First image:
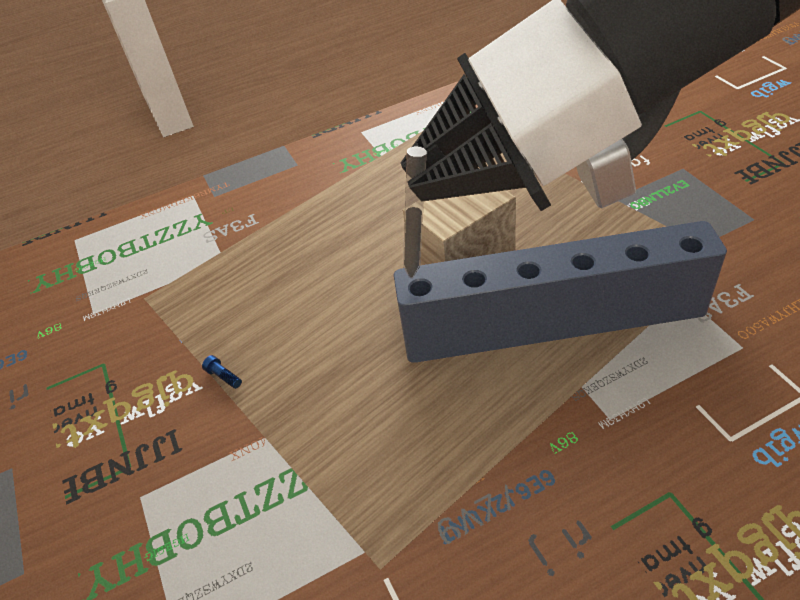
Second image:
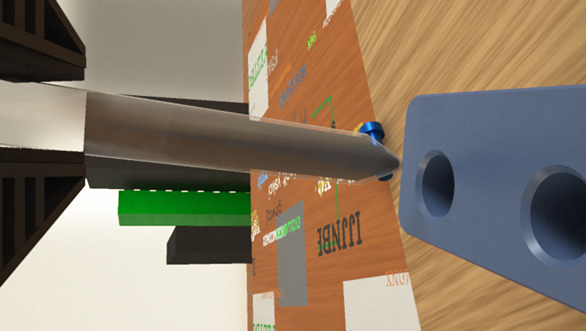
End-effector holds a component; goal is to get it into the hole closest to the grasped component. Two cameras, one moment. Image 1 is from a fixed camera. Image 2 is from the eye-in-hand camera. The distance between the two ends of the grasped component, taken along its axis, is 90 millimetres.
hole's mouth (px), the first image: (420, 287)
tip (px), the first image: (410, 277)
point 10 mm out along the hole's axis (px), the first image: (418, 276)
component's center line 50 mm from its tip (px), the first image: (413, 211)
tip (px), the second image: (399, 164)
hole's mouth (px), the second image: (433, 186)
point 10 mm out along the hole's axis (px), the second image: (391, 184)
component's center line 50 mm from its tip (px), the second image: (173, 134)
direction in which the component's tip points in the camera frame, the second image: [0.90, 0.11, 0.42]
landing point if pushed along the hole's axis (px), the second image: (423, 165)
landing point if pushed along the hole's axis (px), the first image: (411, 283)
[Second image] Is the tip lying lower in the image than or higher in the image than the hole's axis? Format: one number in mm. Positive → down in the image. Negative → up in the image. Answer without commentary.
-4
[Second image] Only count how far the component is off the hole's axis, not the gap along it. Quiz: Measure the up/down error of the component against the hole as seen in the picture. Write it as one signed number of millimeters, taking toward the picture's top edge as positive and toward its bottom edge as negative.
+4 mm
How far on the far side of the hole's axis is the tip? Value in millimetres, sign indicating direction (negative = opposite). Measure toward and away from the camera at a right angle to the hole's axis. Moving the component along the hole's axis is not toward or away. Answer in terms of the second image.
4
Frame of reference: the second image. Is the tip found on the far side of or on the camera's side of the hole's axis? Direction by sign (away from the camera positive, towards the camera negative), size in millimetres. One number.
4
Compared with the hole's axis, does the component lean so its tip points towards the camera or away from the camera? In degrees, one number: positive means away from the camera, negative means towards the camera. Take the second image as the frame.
8.9
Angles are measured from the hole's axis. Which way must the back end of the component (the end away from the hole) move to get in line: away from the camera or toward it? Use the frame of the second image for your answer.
Away from the camera
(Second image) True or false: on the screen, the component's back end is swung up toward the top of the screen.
True
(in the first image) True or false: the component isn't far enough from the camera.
False
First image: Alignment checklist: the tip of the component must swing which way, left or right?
right
